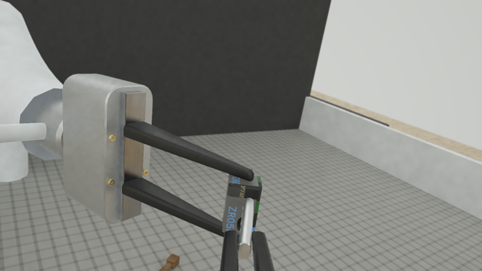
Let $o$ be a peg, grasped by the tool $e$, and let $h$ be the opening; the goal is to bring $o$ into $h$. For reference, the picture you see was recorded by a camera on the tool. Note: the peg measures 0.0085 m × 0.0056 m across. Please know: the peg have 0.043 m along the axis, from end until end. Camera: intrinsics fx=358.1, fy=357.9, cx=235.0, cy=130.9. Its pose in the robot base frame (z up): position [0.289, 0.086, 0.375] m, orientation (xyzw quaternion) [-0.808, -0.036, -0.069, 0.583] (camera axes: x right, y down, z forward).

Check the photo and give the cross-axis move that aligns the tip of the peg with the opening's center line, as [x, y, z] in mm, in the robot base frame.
[-0.4, -0.6, -15.8]

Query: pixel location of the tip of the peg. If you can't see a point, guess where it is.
(248, 204)

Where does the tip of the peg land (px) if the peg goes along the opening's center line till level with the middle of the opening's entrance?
(248, 200)

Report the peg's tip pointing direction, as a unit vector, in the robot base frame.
[0.11, 0.99, -0.03]

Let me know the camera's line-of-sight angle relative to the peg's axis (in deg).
27

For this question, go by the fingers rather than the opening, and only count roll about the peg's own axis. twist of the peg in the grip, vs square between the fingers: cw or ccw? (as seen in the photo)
cw

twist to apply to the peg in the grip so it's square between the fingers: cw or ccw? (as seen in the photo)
ccw

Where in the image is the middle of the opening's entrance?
(242, 224)

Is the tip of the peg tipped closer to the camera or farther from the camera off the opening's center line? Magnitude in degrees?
1° farther

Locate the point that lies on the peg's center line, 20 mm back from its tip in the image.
(246, 223)

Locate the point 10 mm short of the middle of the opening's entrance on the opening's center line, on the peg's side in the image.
(243, 234)

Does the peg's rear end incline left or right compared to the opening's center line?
left

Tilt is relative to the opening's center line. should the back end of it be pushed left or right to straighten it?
right

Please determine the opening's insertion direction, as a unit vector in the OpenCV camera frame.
[-0.01, -0.28, 0.96]

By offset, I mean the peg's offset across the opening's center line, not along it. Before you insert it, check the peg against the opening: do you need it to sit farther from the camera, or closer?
Farther

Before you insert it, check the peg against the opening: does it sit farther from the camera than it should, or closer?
Closer

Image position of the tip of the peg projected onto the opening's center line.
(243, 229)

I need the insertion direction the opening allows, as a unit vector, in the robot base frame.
[0.02, 1.00, -0.04]

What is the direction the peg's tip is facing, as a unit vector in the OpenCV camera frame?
[0.08, -0.27, 0.96]
